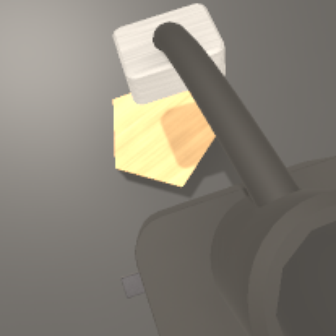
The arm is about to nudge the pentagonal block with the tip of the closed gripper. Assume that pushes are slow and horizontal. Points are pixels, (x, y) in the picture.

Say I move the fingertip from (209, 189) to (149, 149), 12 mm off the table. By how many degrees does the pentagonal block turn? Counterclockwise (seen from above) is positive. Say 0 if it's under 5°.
-35
